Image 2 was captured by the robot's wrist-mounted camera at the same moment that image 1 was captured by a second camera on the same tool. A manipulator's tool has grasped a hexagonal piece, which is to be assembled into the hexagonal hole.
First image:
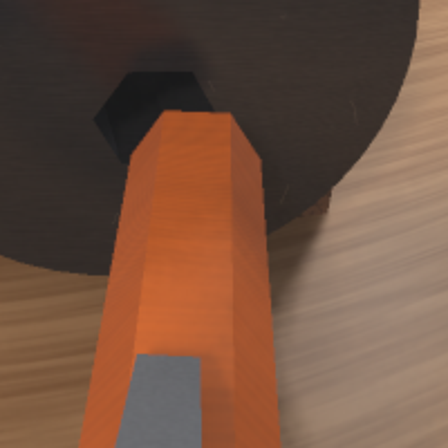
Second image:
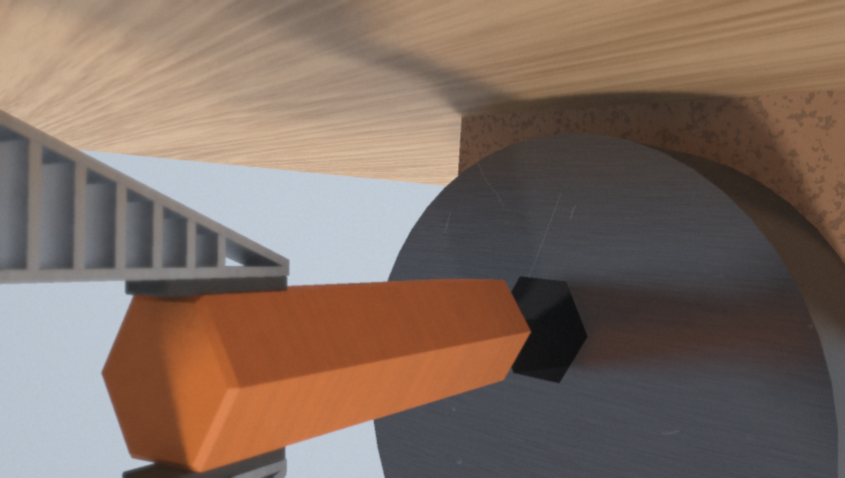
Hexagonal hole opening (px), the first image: (156, 118)
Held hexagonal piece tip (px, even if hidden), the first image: (196, 155)
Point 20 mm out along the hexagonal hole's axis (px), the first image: (173, 163)
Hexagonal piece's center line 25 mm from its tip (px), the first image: (192, 219)
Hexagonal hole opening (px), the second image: (539, 328)
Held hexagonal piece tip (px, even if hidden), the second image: (480, 327)
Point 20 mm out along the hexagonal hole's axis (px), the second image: (489, 331)
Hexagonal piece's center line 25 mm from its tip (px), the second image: (430, 336)
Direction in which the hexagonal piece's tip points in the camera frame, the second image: [0.51, 0.02, 0.86]
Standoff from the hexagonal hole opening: 17 mm
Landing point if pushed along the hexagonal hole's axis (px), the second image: (522, 325)
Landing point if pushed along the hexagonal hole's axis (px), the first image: (179, 118)

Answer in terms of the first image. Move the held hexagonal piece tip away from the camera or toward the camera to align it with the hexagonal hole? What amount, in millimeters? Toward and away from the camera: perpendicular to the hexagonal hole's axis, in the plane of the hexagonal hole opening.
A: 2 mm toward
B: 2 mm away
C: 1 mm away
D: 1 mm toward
A

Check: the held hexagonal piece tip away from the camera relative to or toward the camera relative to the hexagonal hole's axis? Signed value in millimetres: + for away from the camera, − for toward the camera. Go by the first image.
2

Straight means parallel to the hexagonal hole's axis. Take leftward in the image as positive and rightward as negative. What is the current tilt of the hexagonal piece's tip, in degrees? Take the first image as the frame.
-14°

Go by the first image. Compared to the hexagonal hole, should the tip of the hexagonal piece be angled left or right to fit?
Left.

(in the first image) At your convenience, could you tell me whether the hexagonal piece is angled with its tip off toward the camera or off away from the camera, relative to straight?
Away

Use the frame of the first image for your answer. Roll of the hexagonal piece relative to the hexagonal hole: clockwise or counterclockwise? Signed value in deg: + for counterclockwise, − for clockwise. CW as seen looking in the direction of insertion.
4
